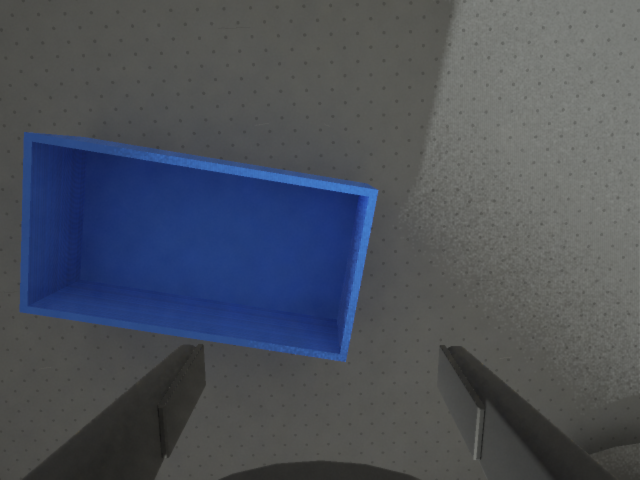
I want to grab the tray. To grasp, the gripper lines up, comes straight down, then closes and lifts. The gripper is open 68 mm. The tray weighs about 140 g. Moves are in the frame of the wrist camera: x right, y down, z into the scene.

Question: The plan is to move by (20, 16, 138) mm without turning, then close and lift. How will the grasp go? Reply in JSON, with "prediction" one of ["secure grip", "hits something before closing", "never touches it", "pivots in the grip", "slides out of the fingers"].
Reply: {"prediction": "hits something before closing"}

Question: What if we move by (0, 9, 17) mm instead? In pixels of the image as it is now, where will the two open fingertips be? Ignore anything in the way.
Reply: (219, 377) and (423, 378)

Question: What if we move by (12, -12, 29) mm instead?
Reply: (259, 307) and (448, 307)

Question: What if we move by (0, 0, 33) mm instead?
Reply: (229, 338) and (412, 339)

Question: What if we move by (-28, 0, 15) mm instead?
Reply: (132, 351) and (340, 352)

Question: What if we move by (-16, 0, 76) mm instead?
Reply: (215, 316) and (358, 317)

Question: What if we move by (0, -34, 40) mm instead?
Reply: (233, 247) and (409, 247)

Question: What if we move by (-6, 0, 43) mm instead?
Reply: (221, 332) and (393, 332)

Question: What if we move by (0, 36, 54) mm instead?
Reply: (240, 412) and (401, 413)
